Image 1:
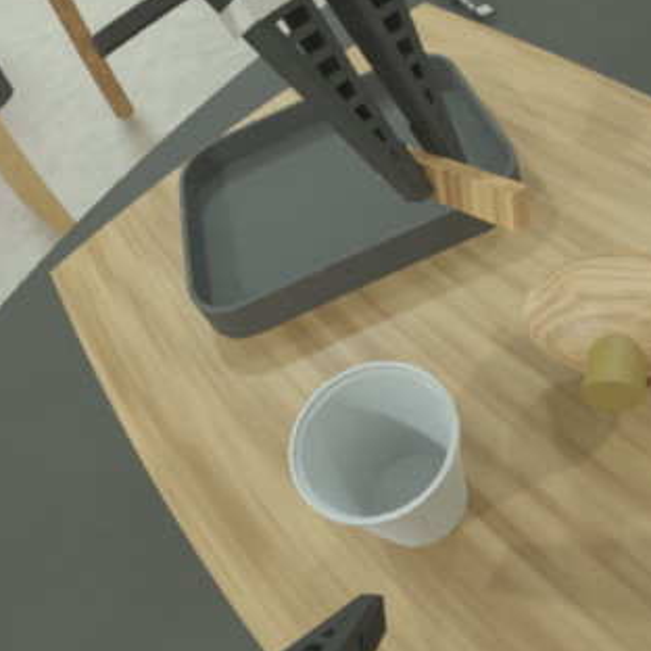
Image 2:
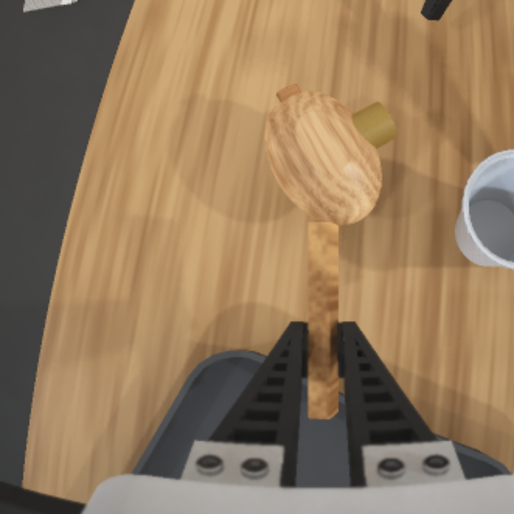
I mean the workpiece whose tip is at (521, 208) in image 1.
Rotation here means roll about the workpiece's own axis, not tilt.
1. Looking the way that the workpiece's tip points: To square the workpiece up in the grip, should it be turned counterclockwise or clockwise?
clockwise

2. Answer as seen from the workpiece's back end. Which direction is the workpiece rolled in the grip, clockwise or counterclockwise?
counterclockwise

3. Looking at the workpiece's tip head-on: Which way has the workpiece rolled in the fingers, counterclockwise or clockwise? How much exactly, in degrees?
clockwise, 15 degrees

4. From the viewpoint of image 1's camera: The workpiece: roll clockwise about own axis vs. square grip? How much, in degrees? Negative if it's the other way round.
15
